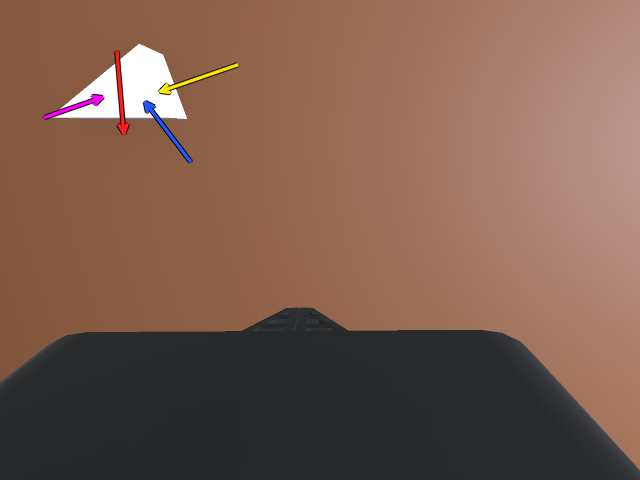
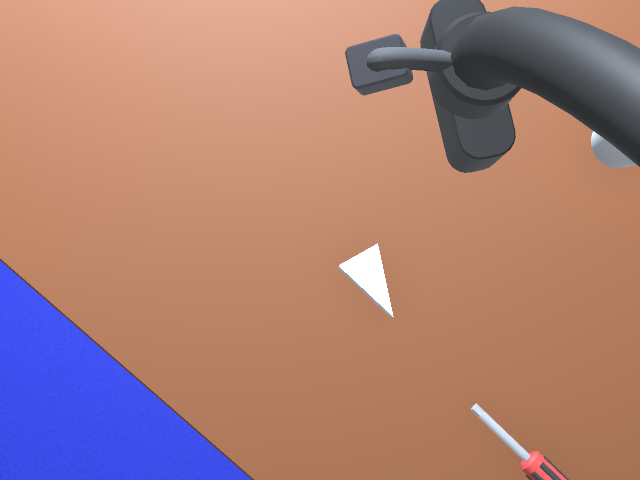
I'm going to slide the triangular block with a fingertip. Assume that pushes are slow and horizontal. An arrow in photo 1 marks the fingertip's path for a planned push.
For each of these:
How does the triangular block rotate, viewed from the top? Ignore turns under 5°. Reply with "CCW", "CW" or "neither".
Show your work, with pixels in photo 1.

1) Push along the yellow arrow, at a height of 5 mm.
Center of mass: (132, 95)
Path: (237, 65) to (160, 91)
The line of the push goes through the center of mass.
That leaves almost no lever to turn it.
Answer: neither
